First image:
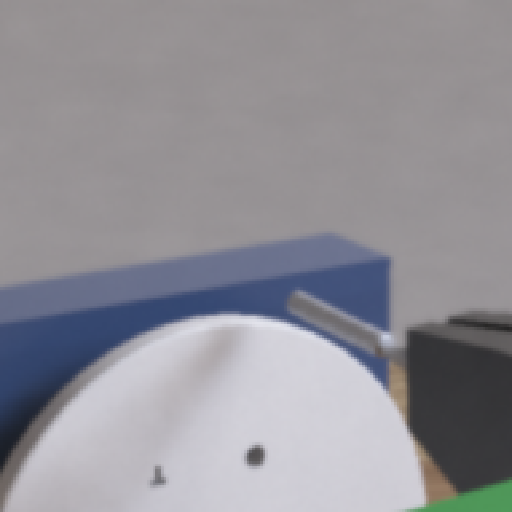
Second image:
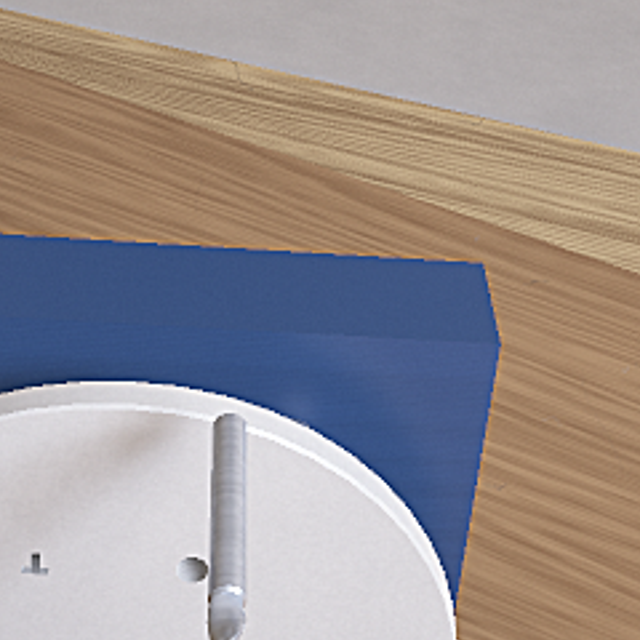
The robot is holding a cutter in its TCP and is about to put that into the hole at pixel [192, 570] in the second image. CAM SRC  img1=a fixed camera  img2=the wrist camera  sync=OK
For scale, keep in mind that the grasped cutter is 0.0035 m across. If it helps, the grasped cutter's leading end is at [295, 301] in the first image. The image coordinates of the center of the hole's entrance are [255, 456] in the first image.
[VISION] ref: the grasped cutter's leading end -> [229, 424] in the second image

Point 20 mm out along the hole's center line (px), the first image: [326, 493]
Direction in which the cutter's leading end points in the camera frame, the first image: [-0.54, -0.34, 0.77]
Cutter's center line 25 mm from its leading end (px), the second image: [227, 610]
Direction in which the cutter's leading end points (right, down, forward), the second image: [-0.07, -0.49, 0.87]
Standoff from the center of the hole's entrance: 7 mm
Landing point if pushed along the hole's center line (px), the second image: [231, 382]
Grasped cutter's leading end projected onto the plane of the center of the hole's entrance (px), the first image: [270, 290]
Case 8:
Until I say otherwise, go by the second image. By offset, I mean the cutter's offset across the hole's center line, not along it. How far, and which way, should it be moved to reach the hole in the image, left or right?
3 mm left
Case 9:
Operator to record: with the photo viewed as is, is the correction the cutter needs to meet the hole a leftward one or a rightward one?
Leftward
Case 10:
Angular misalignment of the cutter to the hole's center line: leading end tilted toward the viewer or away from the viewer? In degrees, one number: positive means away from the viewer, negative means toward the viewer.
-2
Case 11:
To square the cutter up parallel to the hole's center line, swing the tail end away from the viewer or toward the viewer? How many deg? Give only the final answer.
Toward, 2 degrees
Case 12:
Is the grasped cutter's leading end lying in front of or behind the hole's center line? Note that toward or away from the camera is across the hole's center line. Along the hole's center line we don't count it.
In front
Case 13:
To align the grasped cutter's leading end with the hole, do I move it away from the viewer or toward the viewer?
Away
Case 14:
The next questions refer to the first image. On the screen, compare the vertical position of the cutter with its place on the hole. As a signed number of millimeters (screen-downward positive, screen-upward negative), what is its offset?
-24 mm
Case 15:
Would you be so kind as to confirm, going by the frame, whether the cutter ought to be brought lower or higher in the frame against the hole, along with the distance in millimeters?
Lower, 24 mm
